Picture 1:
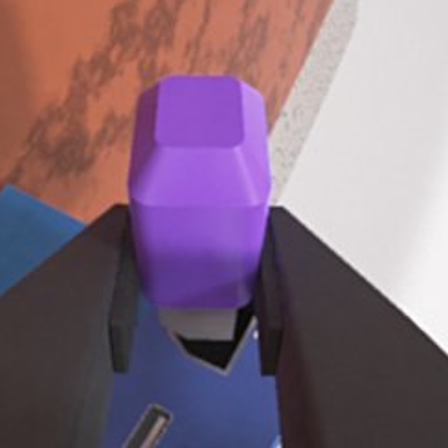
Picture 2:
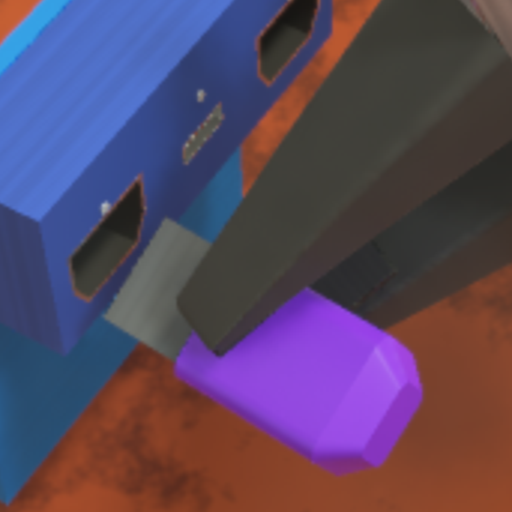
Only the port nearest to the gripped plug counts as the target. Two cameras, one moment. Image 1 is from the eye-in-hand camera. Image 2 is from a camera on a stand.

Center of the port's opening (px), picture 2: x=109, y=244
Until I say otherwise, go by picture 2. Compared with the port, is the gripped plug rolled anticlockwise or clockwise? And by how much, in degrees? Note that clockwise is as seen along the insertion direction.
27° anticlockwise
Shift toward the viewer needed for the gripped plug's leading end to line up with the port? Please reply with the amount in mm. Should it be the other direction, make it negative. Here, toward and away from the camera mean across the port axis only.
3.7
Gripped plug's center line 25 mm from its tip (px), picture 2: x=259, y=344
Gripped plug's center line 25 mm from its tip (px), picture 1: x=198, y=227
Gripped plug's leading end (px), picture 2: x=150, y=277
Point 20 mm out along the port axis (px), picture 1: x=212, y=279
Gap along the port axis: 8.3 mm
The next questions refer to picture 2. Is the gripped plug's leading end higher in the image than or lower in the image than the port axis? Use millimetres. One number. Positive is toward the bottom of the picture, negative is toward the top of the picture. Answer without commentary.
2.1
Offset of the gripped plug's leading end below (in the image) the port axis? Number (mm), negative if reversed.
2.1
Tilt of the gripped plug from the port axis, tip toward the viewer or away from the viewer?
Away
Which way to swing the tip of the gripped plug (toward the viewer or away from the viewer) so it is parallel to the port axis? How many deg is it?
5° toward
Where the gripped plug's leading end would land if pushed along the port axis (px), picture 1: x=199, y=309
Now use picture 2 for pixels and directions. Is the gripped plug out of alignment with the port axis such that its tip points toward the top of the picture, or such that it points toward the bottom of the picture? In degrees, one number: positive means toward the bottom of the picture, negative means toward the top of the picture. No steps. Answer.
-4
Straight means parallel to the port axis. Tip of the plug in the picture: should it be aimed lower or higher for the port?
lower
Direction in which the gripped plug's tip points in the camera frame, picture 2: [-0.77, -0.47, 0.42]
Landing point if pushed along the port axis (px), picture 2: x=111, y=258
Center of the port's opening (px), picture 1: x=216, y=316
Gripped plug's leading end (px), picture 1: x=196, y=295
